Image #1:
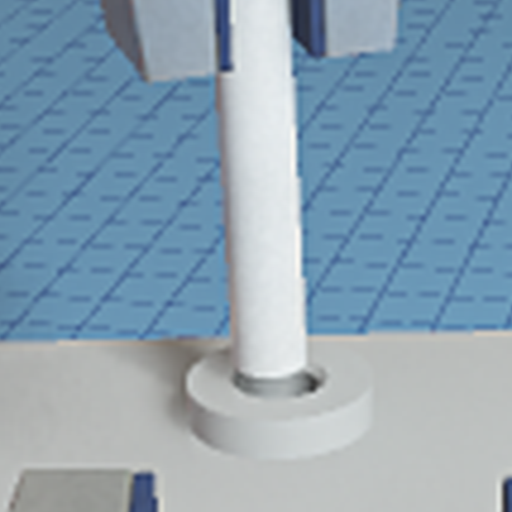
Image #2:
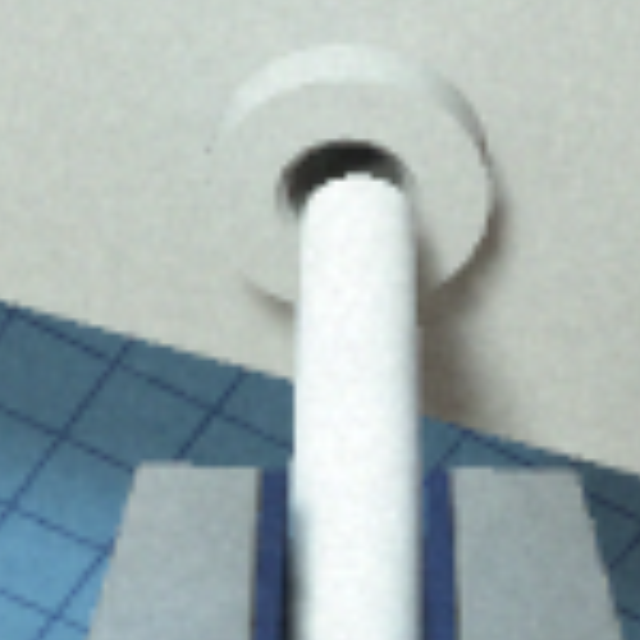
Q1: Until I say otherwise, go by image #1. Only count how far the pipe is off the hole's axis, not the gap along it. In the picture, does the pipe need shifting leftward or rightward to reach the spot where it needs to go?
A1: It needs shifting rightward.
